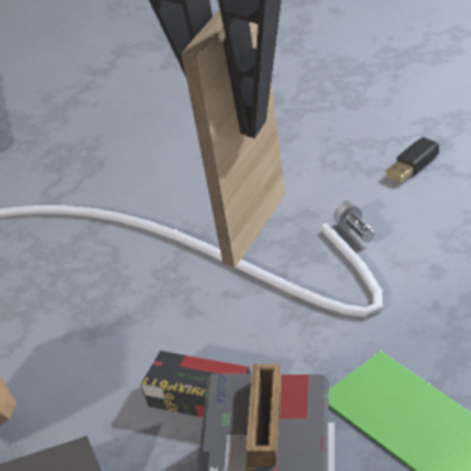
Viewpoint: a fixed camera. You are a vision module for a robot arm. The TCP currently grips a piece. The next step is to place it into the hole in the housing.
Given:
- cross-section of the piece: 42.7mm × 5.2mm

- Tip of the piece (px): [254, 229]
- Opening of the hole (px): [263, 405]
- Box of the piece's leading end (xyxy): [222, 192, 285, 268]
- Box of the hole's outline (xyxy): [253, 368, 272, 444]
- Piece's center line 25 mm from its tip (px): [246, 176]
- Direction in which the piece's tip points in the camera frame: [0.05, 0.57, 0.82]
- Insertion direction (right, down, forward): [-0.01, 0.63, 0.78]
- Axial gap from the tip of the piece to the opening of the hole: 77.1 mm
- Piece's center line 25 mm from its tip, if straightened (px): [251, 173]
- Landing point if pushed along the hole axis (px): [264, 369]
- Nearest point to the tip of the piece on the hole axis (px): [253, 265]
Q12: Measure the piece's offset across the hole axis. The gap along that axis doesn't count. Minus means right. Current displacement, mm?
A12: -1.2 mm
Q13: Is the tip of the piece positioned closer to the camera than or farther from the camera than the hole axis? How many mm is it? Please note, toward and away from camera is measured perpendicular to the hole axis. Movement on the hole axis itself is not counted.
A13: 21.0 mm farther
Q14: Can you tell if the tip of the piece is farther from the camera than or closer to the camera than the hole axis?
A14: Farther
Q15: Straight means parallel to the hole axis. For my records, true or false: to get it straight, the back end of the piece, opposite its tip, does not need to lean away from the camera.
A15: False
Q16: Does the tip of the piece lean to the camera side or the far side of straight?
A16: It leans to the far side, by 4°.
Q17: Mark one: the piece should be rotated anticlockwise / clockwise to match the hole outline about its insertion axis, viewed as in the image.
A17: anticlockwise
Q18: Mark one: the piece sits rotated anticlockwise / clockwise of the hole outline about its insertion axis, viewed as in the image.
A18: clockwise
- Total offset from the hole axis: 21.0 mm
